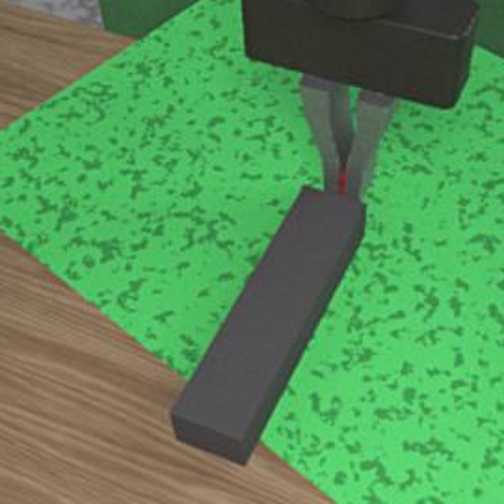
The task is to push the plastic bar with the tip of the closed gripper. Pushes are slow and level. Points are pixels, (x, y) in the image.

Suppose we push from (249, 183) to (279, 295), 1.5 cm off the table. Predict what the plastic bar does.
It slides, and turns clockwise by about 10° (seen from above).
